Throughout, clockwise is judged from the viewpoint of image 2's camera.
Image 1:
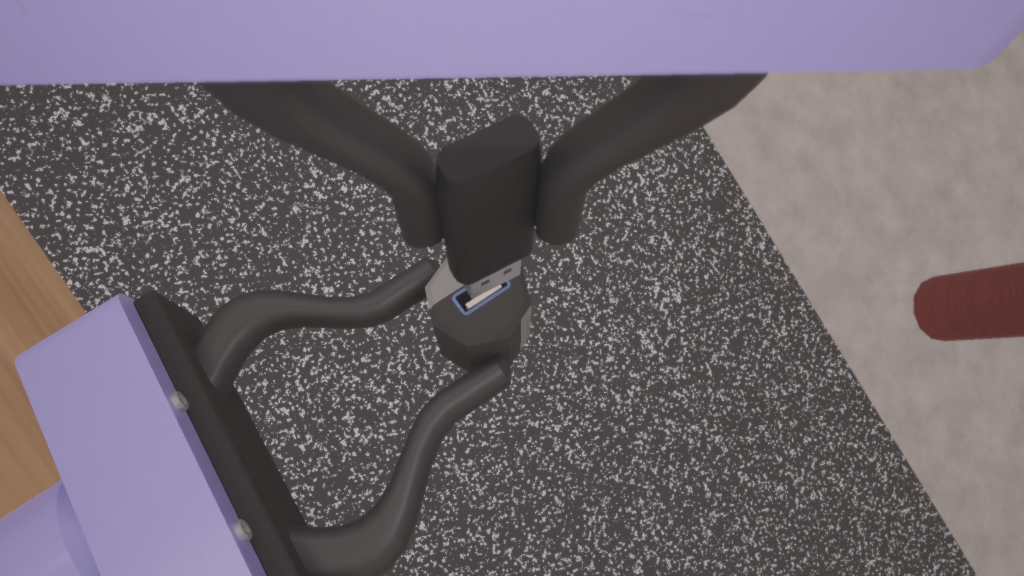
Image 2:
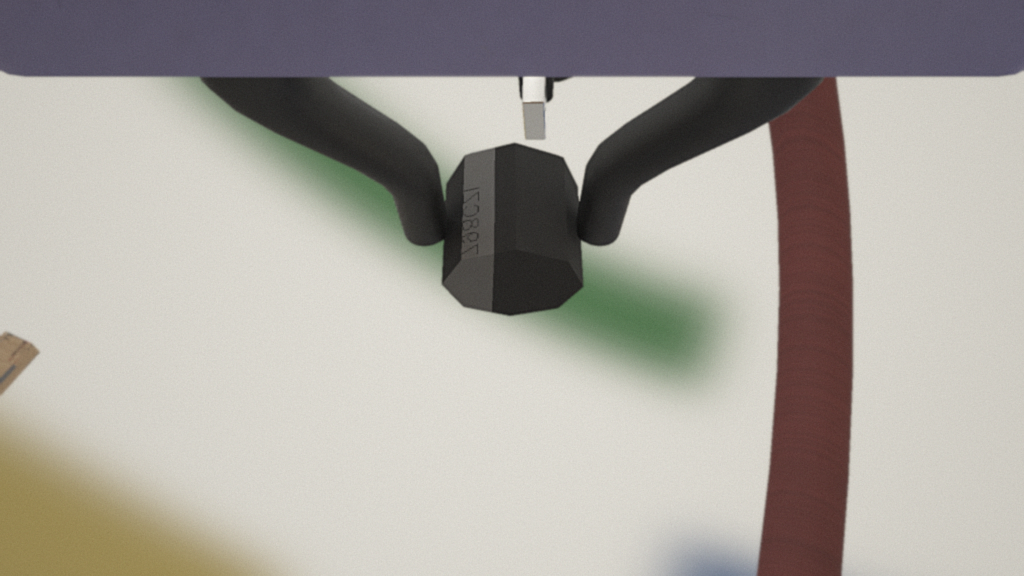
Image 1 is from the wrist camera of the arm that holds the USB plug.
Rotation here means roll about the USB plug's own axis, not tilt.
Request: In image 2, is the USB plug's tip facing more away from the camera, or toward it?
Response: Toward
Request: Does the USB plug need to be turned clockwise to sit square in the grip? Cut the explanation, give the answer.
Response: No
